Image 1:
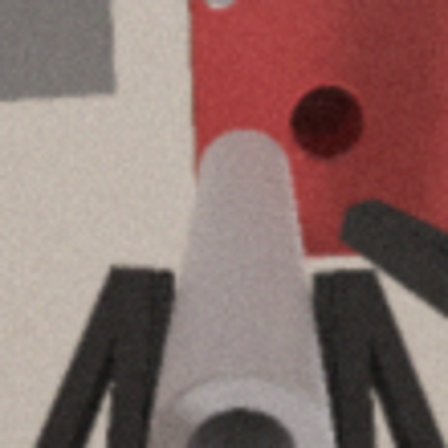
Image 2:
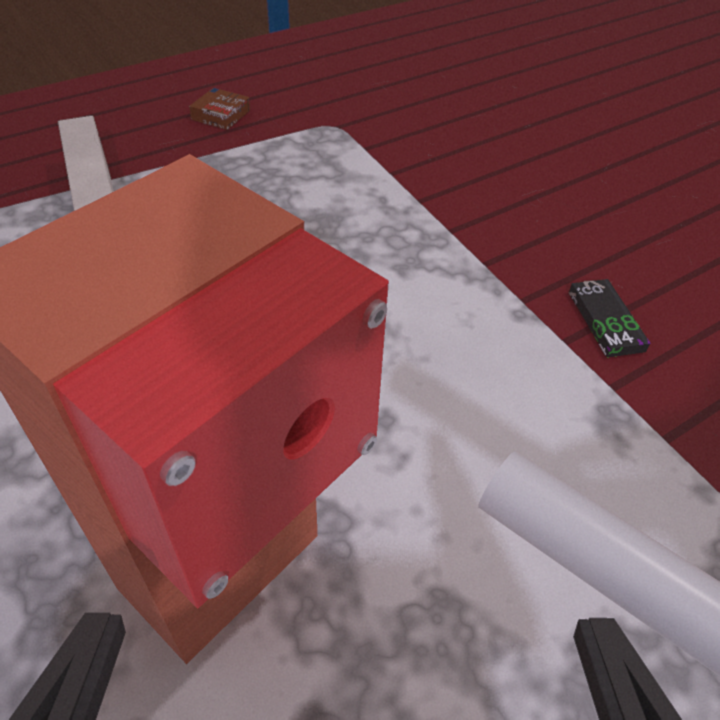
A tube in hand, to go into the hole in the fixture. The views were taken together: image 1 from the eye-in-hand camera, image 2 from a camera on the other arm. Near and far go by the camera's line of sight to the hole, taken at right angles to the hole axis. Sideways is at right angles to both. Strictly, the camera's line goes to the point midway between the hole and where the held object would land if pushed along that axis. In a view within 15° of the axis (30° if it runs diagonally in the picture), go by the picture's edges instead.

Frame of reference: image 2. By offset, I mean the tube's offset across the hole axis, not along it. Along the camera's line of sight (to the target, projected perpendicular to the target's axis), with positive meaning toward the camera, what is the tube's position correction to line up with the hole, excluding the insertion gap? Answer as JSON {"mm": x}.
{"mm": 8.4}

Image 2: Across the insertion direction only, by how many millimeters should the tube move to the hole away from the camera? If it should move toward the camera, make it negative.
-8.4 mm

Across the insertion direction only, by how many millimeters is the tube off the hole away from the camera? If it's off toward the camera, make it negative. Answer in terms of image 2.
+8.4 mm

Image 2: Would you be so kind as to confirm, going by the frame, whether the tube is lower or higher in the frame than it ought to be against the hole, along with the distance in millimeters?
Higher, 15.4 mm

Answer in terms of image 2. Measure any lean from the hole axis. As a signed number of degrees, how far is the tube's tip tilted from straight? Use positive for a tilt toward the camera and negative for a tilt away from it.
+2°
